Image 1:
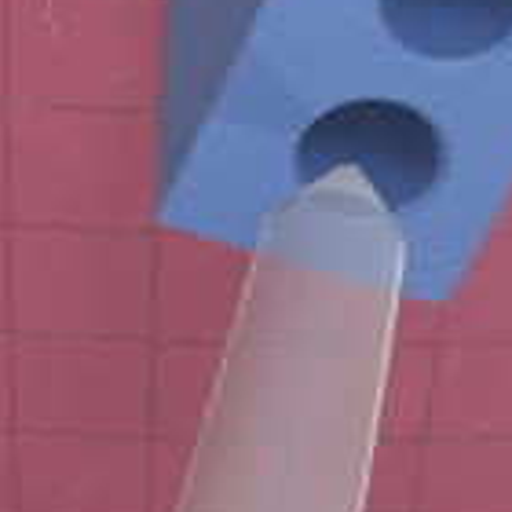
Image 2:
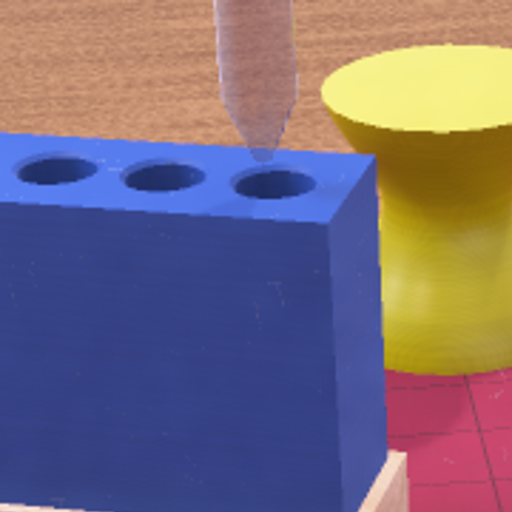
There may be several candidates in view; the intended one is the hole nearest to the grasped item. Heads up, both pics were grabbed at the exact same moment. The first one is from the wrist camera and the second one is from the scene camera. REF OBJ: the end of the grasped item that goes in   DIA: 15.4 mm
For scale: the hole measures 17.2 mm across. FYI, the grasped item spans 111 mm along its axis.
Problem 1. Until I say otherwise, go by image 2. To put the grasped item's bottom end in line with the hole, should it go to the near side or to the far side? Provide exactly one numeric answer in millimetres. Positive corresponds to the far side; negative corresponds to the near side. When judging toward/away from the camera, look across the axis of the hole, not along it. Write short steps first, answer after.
Image 2: tip at [263, 157], hole at [275, 181]
Image 1: tip at [347, 177], hole at [368, 164]
Let g be the gap along the axis, d the offset away from image 2's camera, and s the offset to the right in image 2
s ≈ -2.2 mm
In image 2 it looks 4.7 mm out along the axis: 0.94 g + 0.35 d = 4.7
In image 1 it looks -2.6 mm across the axis (right is positive): 0.98 d - 0.22 s = -2.6
Solving: g = 6.2 mm, d = -3.1 mm
So: 3.1
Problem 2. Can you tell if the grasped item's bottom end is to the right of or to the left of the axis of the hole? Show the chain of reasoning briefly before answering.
Tip at [263, 157], hole at [275, 181]
Gap along the axis ≈ 6.2 mm
Pushed straight in, it lands at [265, 187]
Its miss has a component of 10.5 px left
Scale that way ≈ 4.83 px/mm
Offset = 10.5 / 4.83 = 2.2 mm
So: left
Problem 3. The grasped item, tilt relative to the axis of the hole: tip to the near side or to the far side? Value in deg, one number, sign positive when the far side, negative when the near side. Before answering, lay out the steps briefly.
If it were straight, the grasped item would be seen about 70° from end-on
It's seen about 59° from end-on
Its rear end leans 70 - 59 = 11° to the near side, so its tip points to the far side
So: 11
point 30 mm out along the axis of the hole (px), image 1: [392, 321]
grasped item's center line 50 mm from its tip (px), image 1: [279, 474]
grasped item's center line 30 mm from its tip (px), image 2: [254, 18]
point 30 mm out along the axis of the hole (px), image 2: [265, 32]
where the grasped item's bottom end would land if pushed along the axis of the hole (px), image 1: [343, 148]
